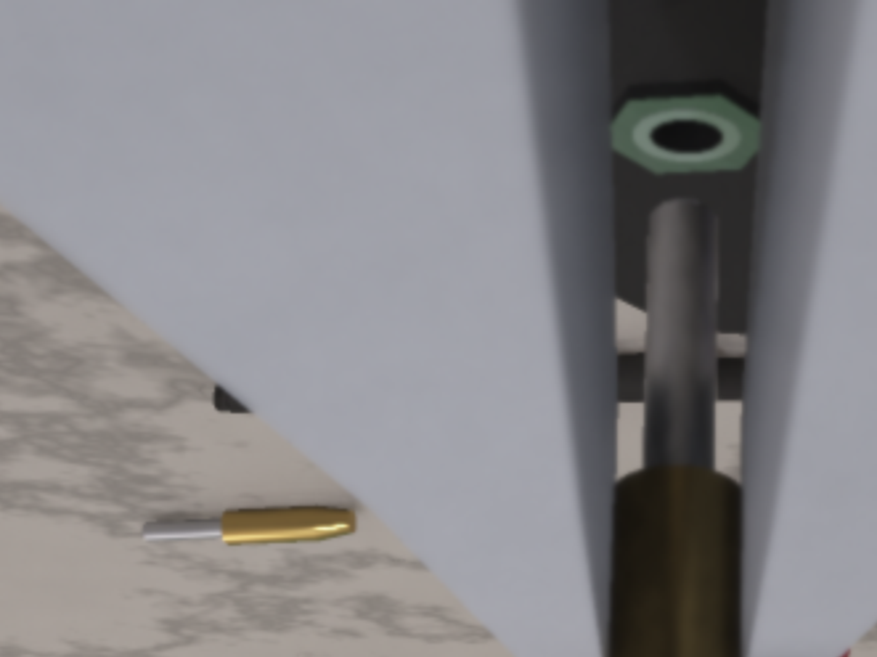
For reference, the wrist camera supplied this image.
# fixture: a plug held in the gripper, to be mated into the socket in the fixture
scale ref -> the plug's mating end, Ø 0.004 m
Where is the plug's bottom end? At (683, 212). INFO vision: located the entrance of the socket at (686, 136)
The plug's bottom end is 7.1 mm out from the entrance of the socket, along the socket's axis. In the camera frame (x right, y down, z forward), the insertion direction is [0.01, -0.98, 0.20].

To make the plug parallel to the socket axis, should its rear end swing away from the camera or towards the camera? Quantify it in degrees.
9° away
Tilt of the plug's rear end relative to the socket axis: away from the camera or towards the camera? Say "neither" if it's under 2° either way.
towards
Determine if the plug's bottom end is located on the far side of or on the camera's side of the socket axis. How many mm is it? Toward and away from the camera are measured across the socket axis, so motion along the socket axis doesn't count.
4.5 mm to the camera's side
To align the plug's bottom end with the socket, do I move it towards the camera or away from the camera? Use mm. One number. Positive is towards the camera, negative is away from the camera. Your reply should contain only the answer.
-4.5
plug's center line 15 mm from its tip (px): (679, 444)
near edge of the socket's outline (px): (687, 118)
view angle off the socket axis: 63°
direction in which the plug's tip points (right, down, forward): [0.01, -0.94, 0.35]
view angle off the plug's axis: 56°
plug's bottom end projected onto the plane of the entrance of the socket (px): (685, 99)
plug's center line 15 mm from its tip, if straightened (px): (680, 460)
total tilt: 9°
